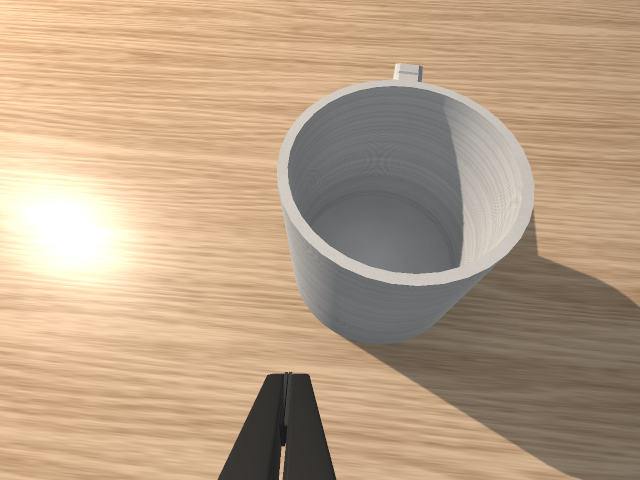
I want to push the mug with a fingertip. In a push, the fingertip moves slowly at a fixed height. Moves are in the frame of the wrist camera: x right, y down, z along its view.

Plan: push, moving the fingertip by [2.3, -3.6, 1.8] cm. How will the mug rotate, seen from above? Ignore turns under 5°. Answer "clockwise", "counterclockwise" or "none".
none

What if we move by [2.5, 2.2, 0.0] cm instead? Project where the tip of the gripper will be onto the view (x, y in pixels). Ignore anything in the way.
[372, 454]

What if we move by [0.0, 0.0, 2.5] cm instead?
[295, 355]

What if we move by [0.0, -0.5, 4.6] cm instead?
[298, 327]
